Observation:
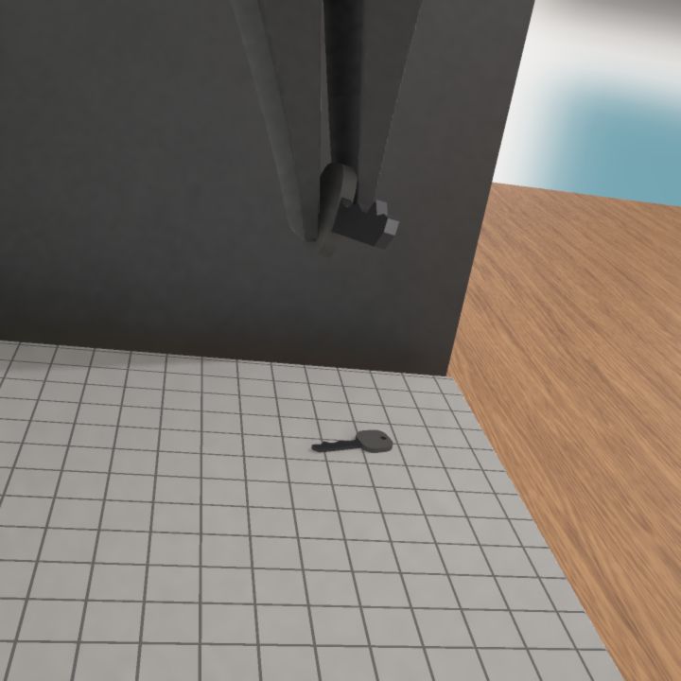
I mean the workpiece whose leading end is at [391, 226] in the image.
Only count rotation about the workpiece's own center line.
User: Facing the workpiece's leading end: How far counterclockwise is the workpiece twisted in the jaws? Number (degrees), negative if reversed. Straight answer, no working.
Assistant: -20
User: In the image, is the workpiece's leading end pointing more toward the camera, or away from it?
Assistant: Toward
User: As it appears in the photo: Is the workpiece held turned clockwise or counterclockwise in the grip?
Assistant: Clockwise
